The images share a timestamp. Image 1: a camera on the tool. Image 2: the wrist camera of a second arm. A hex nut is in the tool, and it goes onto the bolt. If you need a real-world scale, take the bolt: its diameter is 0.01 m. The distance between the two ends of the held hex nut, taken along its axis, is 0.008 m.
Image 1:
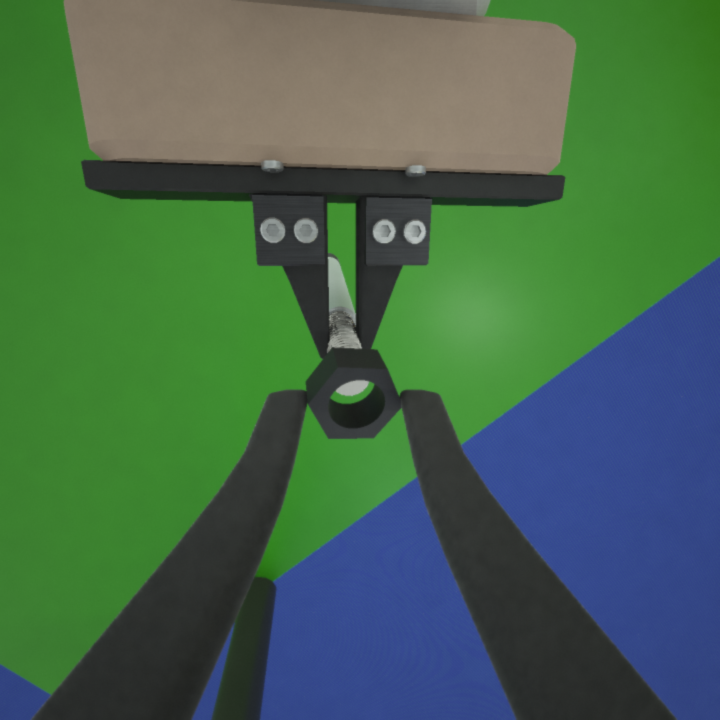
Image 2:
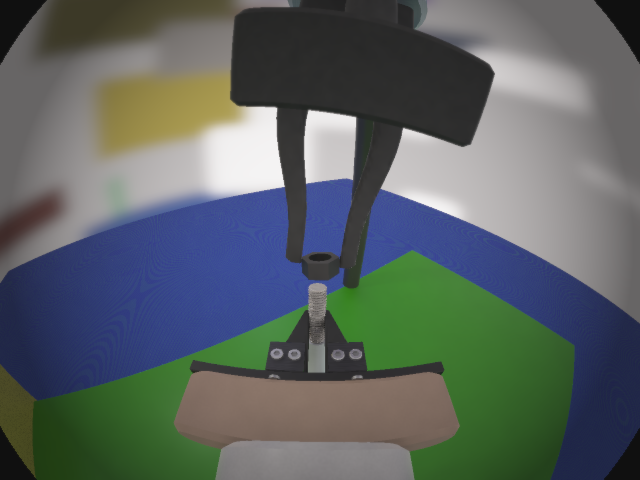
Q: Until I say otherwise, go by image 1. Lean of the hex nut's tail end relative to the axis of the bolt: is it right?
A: Yes

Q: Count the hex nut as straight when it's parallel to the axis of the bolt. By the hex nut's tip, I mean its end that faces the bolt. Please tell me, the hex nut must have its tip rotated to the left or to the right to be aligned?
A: To the right.

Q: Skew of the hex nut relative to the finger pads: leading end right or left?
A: Left

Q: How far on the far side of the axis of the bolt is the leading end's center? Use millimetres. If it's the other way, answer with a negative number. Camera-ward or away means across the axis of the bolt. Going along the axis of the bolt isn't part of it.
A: -6.0

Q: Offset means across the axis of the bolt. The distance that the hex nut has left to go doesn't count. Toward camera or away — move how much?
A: 6.0 mm away from the camera.

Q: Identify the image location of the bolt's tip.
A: (350, 379)

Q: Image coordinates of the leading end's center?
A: (349, 381)

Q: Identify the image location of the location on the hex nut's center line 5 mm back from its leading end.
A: (353, 395)

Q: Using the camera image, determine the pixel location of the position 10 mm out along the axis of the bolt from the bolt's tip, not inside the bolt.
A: (354, 403)

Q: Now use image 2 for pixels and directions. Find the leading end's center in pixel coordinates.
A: (320, 273)

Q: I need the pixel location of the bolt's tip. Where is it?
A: (317, 286)

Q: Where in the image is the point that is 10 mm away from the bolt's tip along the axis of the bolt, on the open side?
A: (318, 269)

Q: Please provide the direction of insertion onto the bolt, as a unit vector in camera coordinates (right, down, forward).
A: [-0.02, 0.96, 0.29]

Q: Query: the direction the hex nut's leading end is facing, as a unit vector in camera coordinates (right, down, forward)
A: [0.04, 0.96, 0.29]

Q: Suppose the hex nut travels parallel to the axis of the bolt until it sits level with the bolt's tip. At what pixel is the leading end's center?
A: (320, 292)

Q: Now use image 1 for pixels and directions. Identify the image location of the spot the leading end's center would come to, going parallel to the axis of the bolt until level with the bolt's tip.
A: (345, 358)
